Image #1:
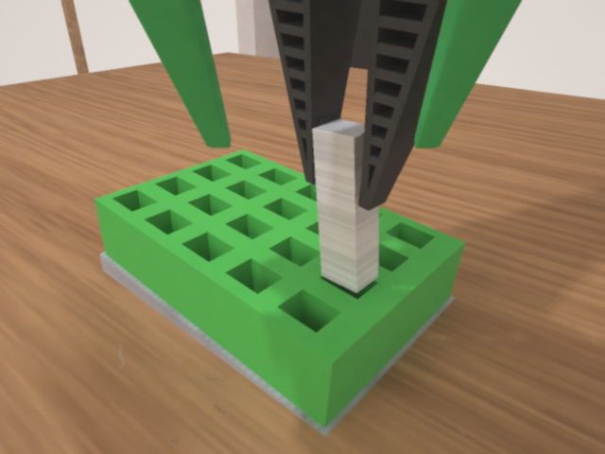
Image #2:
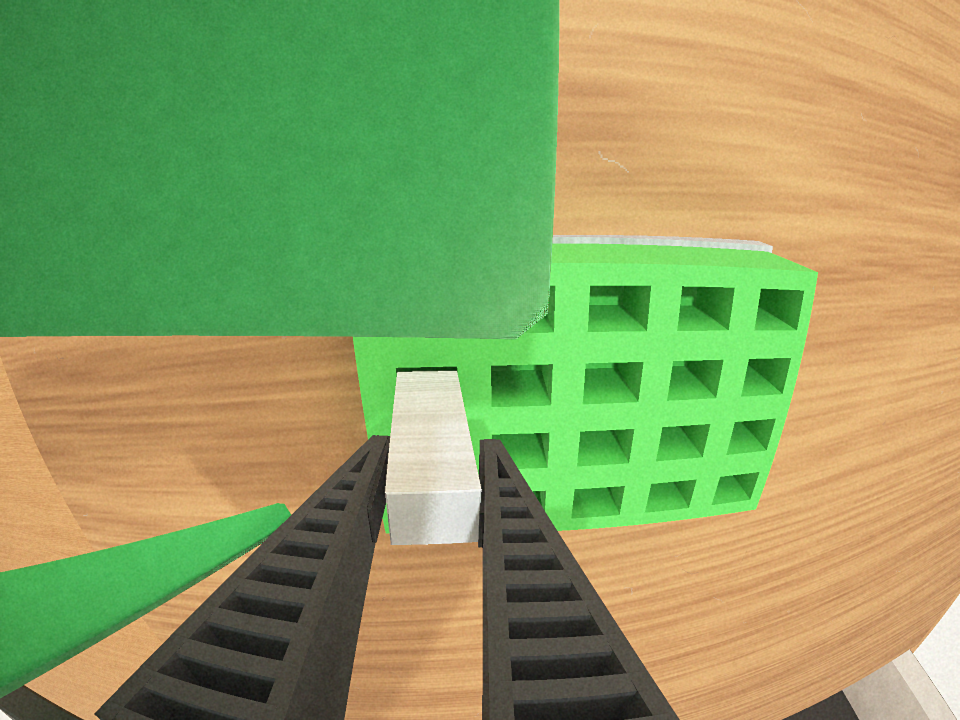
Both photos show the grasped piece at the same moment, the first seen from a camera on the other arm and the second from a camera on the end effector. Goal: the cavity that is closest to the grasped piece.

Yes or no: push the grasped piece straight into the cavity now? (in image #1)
No. Swing the grasped piece's rear end 7 degrees right, pivoting on its leading end. Twist it 3 degrees counterclockwise, as seen from its rear end. Then slide it straight in.
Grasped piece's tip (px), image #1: (349, 276)
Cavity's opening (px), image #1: (348, 280)
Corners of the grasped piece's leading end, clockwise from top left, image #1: (321, 276), (343, 261), (378, 277), (356, 293)
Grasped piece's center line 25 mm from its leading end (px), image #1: (348, 222)
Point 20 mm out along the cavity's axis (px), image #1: (354, 238)
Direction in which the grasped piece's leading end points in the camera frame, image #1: [0.07, 0.88, 0.48]
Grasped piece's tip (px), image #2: (427, 391)
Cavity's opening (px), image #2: (427, 388)
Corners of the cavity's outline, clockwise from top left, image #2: (395, 367), (457, 366), (459, 407), (400, 408)
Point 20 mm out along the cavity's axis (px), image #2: (420, 421)
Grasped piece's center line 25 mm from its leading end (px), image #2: (429, 430)
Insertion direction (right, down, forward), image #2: [0.00, -0.40, 0.92]
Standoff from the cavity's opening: 0.16 cm
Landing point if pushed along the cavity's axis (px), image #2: (428, 389)
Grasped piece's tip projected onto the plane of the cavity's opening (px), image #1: (349, 279)
